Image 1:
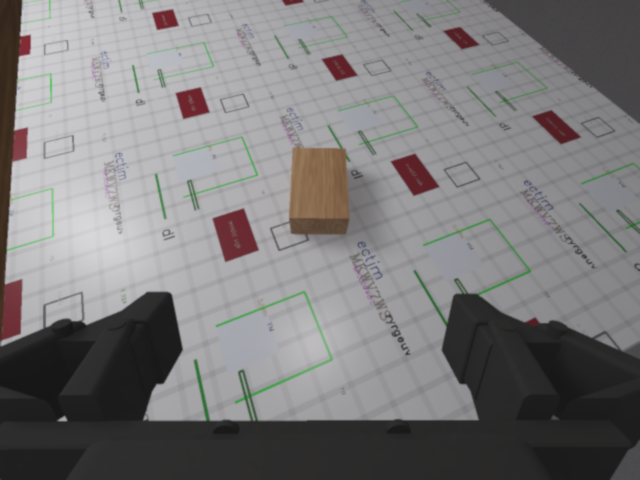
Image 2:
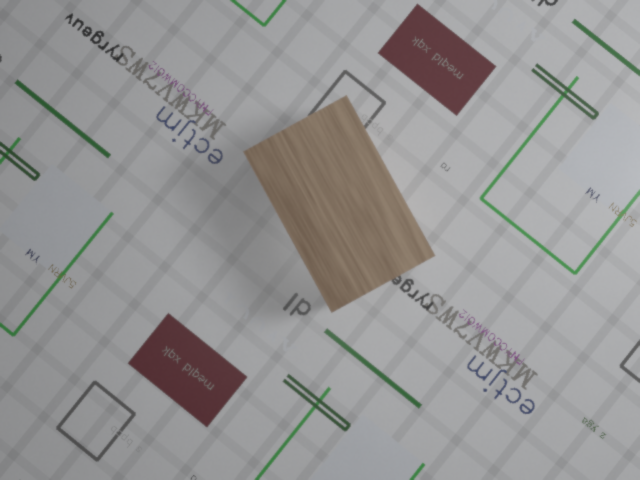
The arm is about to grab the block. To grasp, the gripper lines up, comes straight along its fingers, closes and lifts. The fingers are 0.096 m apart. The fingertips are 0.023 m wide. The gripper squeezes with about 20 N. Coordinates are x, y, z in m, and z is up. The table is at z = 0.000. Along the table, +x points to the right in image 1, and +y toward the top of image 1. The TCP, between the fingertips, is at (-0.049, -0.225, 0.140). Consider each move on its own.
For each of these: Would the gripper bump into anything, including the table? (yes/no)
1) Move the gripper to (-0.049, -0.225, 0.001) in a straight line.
yes
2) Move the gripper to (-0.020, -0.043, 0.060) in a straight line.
no
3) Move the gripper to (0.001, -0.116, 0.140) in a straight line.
no
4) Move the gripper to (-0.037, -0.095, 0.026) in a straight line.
no
